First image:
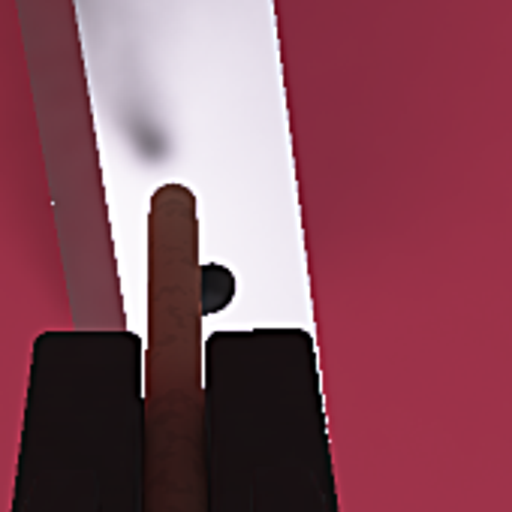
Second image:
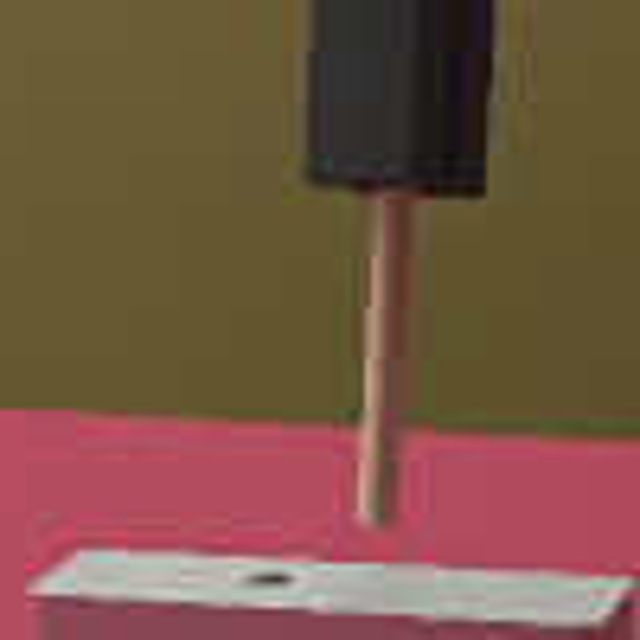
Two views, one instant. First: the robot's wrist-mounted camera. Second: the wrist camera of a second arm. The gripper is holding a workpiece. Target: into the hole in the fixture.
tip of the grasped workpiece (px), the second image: (376, 526)
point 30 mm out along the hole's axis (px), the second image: (254, 322)

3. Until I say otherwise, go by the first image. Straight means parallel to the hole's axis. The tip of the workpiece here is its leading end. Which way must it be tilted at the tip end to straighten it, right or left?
left

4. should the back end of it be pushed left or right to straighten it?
right
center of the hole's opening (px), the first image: (208, 289)
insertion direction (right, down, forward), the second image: [0.05, 0.93, 0.35]
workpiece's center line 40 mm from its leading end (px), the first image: (174, 429)
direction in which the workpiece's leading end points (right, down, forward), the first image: [-0.04, -0.34, 0.94]

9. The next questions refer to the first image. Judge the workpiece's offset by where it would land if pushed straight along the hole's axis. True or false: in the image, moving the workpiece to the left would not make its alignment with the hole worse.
False

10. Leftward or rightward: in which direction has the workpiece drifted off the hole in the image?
Leftward
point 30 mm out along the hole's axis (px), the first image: (302, 442)
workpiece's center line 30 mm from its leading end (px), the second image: (391, 259)
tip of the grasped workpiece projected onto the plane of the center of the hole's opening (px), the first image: (157, 180)
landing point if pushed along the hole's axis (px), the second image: (378, 577)
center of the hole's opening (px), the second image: (268, 580)

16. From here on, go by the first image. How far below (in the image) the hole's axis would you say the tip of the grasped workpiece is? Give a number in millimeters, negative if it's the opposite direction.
-11.8
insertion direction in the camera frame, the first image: [-0.27, -0.32, 0.91]
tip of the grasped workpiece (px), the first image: (173, 205)
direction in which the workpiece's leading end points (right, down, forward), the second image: [-0.05, 0.99, 0.15]

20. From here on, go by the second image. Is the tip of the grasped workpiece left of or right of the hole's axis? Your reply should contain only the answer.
right
